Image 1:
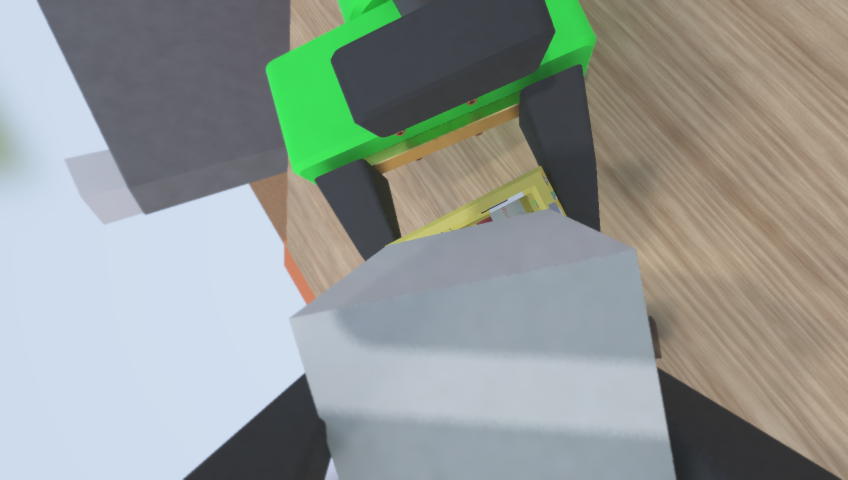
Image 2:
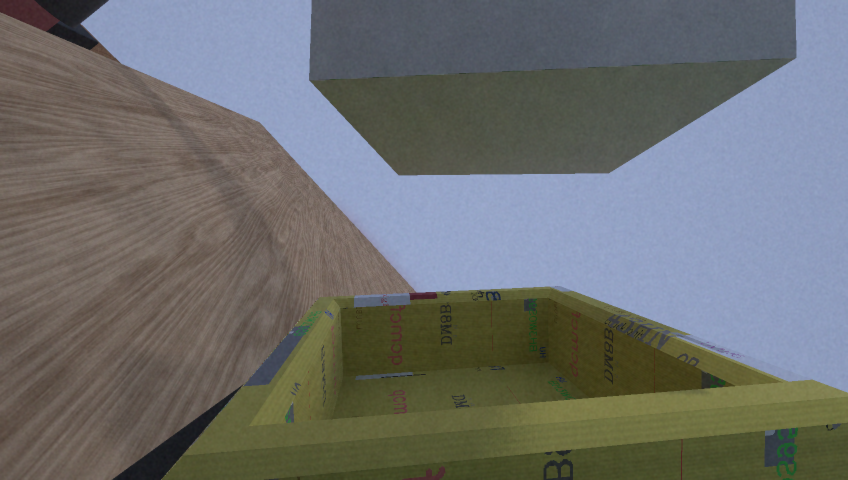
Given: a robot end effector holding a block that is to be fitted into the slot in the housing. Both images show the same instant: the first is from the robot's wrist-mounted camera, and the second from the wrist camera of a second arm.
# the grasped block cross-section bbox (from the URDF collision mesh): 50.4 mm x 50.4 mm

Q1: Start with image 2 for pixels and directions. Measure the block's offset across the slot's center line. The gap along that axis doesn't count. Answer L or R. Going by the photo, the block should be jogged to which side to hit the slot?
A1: L

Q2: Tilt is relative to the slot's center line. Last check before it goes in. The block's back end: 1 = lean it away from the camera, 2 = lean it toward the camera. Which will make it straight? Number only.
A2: 2

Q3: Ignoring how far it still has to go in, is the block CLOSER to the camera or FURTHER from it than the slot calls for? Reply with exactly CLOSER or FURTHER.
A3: CLOSER

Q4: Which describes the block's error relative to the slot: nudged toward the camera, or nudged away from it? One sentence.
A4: It's nudged toward the camera.

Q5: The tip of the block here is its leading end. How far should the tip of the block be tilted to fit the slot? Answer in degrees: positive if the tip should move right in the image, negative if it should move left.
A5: +2°
